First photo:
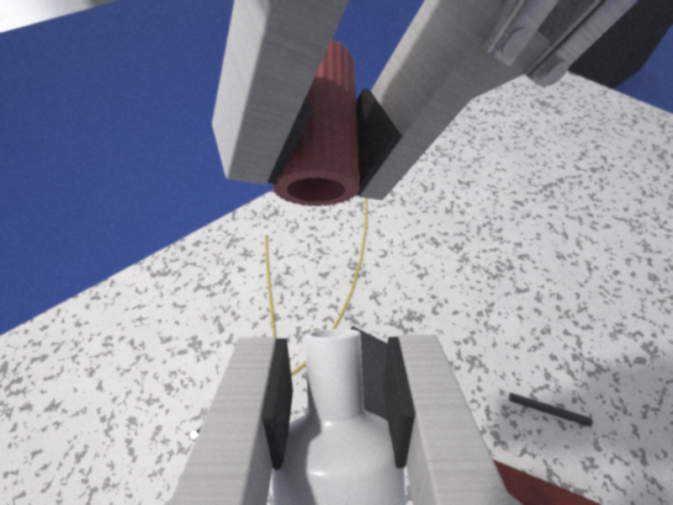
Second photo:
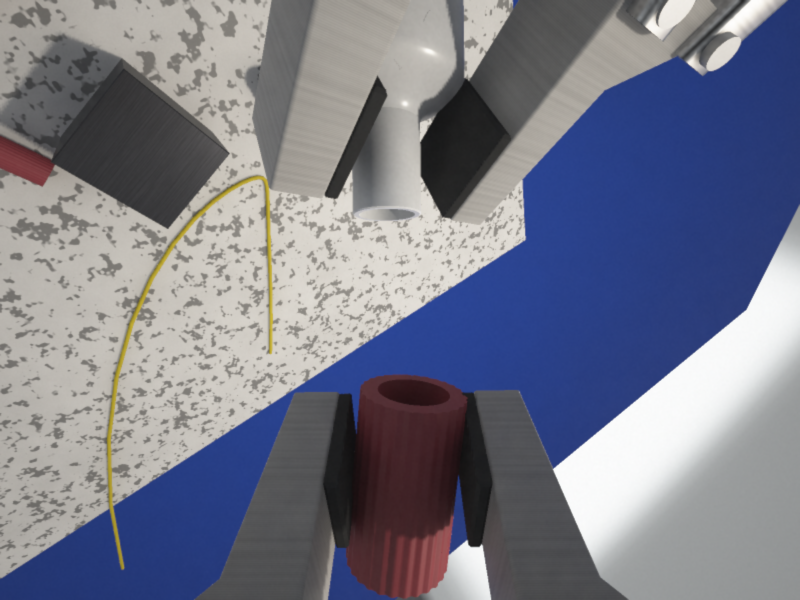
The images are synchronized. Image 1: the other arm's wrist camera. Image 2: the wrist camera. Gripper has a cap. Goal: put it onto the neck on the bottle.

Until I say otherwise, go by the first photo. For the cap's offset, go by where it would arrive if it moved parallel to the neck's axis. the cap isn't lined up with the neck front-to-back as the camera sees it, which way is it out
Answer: forward, toward the camera
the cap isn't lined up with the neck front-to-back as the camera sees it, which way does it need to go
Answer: back, away from the camera
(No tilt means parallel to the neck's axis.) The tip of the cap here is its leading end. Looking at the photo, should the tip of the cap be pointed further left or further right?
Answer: It should be pointed further right.
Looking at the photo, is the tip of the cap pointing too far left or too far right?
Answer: It's pointing too far left.
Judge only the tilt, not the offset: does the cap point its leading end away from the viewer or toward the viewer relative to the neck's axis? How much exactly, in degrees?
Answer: Toward, 9°
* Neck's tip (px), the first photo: (332, 333)
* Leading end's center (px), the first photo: (316, 190)
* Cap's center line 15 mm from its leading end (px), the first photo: (315, 126)
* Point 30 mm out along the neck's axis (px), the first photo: (327, 194)
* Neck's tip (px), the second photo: (387, 215)
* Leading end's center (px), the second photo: (413, 391)
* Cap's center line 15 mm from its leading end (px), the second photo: (405, 475)
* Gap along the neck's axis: 29.9 mm
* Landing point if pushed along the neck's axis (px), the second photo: (411, 212)
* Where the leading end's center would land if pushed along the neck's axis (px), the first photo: (321, 337)
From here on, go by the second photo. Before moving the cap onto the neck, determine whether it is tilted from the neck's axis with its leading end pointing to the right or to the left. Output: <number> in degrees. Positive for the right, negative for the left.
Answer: 6
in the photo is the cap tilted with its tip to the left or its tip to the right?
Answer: right
